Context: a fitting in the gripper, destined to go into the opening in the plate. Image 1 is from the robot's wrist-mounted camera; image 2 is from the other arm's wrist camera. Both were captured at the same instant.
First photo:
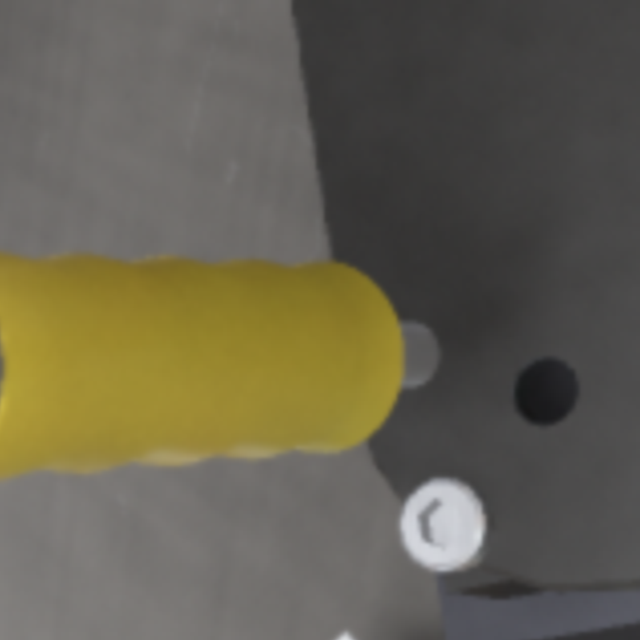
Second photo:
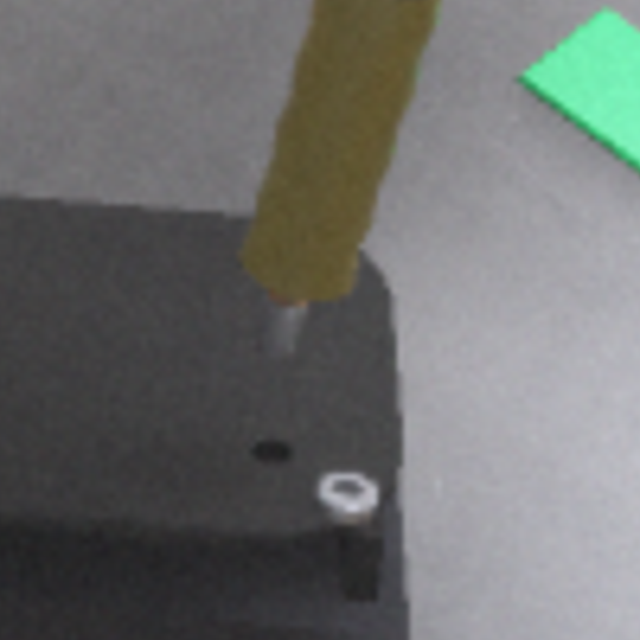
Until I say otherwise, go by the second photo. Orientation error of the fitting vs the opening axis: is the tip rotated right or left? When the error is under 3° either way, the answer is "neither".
Left
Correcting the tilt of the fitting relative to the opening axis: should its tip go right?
Yes
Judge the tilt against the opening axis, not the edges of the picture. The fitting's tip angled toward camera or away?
away
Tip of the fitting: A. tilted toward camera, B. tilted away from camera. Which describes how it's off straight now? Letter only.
B
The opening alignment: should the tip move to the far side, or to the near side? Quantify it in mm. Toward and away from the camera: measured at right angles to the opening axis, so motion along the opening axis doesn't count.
Far side, 1.8 mm
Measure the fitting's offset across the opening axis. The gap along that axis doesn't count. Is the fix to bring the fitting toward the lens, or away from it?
Away from the lens, 1.8 mm.
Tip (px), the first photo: (412,354)
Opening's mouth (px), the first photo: (544,391)
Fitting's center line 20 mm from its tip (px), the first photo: (186,360)
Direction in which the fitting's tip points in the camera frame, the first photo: [0.71, 0.00, 0.70]
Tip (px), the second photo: (272,348)
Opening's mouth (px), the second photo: (271,450)
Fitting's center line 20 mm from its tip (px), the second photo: (330,156)
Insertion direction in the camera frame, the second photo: [-0.02, 0.88, 0.47]
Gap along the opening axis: 11.9 mm
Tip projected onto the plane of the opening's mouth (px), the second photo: (262,460)
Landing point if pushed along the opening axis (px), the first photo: (514,385)
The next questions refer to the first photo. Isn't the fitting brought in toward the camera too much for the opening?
No
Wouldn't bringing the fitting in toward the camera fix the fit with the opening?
Yes
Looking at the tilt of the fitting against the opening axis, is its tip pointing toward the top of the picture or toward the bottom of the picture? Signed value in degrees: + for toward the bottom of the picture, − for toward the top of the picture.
-10
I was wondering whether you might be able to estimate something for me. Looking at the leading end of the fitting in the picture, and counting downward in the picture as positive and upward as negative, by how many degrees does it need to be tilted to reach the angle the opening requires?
+10°
